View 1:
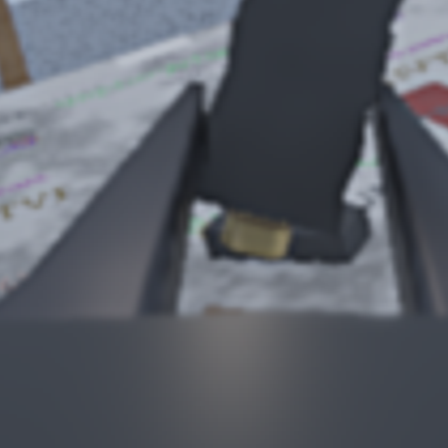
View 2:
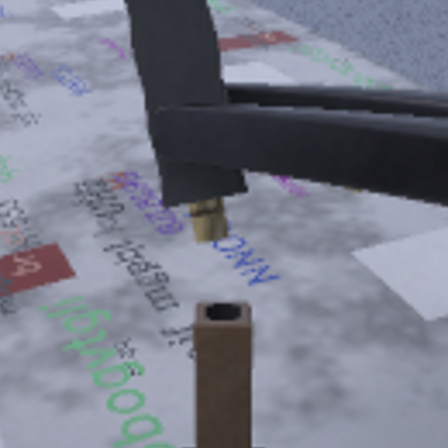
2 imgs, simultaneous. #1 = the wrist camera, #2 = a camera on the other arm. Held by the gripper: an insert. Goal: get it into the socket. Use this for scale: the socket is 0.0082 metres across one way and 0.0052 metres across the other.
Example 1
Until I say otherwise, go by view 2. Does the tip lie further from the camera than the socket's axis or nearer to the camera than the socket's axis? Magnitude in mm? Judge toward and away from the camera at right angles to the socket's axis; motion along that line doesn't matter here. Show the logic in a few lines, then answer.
View 2: tip at (212, 240), socket at (223, 311)
View 1: tip at (252, 248), socket at (244, 323)
Let g be the gap along the axis, d the offset away from view 2's camera, and s the offset to the right in view 2
s ≈ -1.3 mm
In view 2 it looks 9.7 mm out along the axis: 0.95 g + 0.3 d = 9.7
In view 1 it looks 0.2 mm across the axis (right is positive): 1.0 d - 0.03 s = 0.2
Solving: g = 10.2 mm, d = 0.2 mm
Answer: further, 0.2 mm

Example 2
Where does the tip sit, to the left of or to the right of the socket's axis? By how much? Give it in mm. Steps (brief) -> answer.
Tip at (212, 240), socket at (223, 311)
Gap along the axis ≈ 10.1 mm
Pushed straight in, it lands at (213, 311)
Its miss has a component of 9.5 px to the left
Scale that way ≈ 7.24 px/mm
Offset = 9.5 / 7.24 = 1.3 mm
Answer: left, 1.3 mm

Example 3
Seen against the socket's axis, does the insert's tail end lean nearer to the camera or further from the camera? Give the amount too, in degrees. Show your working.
If it were straight, the insert would be seen about 77° from end-on
It's seen about 87° from end-on
Its tail end leans 87 - 77 = 10° further from the camera, so its tip points nearer to the camera
Answer: further, 10°

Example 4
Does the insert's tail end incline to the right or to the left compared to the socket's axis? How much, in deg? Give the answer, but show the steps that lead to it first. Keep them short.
Tip at (212, 240)
30 mm back along its center line: (170, 25)
If it were straight, that would be at (210, 15)
The difference has a component of 41.4 px to the left
At about 7.63 px/mm, that's 41.4 / 7.63 = 5.4 mm
Its tail end leans asin(5.4 / 30) = 10° that way, so its tip points to the right
Answer: left, 10°

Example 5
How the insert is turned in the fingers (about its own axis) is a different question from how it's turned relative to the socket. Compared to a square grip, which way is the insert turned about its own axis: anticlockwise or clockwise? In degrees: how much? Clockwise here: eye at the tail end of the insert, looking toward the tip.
anticlockwise, 2°

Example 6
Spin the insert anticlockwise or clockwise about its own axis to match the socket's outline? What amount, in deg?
clockwise, 3°
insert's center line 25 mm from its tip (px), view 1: (306, 49)
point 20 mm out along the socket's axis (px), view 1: (256, 178)
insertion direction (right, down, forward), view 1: [-0.07, 0.97, 0.25]
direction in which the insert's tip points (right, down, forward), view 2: [0.19, 0.96, 0.21]
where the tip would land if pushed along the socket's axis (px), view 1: (246, 317)
